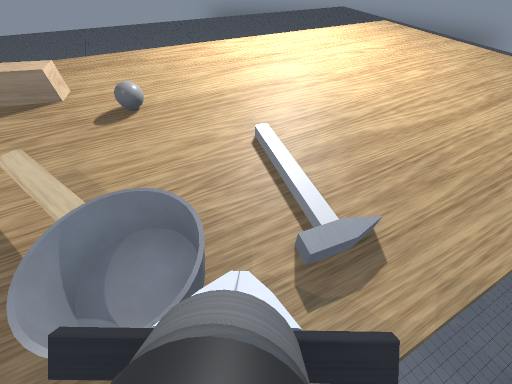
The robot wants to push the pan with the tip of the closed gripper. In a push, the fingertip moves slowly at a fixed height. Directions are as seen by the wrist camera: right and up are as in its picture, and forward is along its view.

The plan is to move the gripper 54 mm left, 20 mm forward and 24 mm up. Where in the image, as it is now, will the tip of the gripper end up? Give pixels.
[176, 236]

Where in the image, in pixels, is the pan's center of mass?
[125, 262]

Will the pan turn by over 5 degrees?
Yes.

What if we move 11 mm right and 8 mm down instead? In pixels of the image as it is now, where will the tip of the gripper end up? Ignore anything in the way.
[254, 284]
